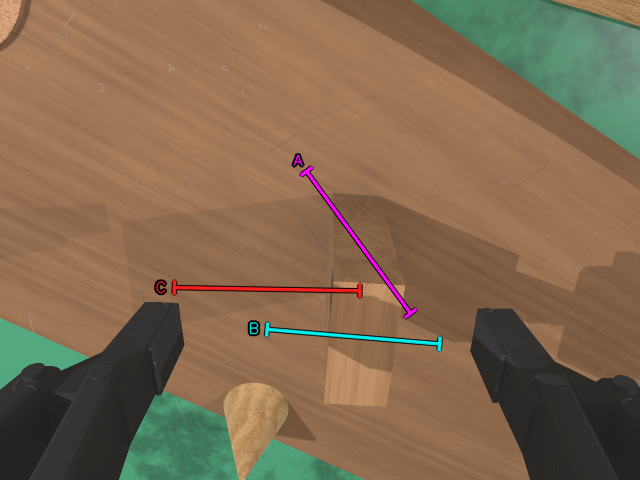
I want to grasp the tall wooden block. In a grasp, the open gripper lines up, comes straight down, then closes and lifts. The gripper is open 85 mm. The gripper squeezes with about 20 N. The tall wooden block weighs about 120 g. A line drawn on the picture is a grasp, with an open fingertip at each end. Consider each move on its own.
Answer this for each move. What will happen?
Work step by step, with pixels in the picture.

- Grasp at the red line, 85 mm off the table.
Open fingertips: [174, 287] and [359, 290]
Way in: a finger hits the tall wooden block at [364, 304].
Answer: A finger hits the tall wooden block on the way in.

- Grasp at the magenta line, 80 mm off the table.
Open fingertips: [306, 171] and [410, 313]
Way in: clear.
The fingers overlap it by 29 mm from their tips.
They meet a corner or a slope.
That's too steep for friction to hold.
Answer: It slips out as the fingers close.
